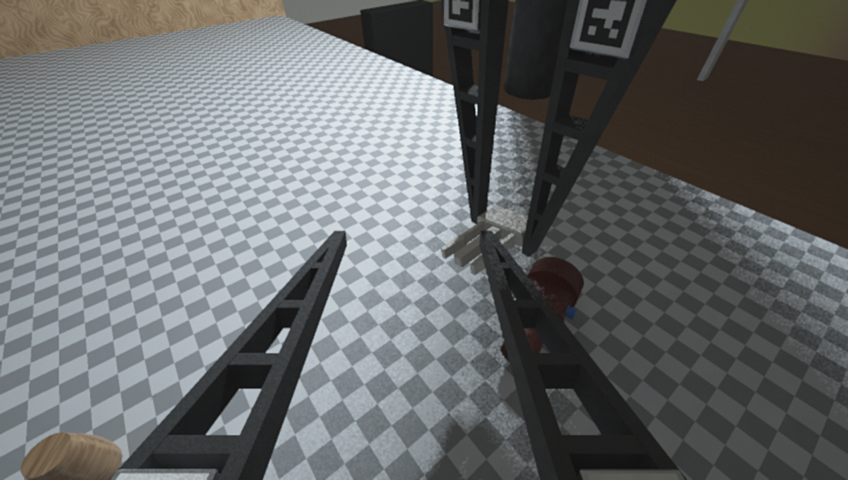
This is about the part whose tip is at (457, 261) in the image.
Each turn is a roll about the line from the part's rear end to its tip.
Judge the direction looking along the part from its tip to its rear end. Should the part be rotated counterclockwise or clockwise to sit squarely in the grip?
Clockwise
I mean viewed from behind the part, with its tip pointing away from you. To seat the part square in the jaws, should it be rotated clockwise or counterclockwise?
Counterclockwise
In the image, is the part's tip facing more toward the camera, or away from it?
Toward
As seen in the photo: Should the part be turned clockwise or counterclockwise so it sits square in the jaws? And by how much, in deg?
Clockwise, 11°
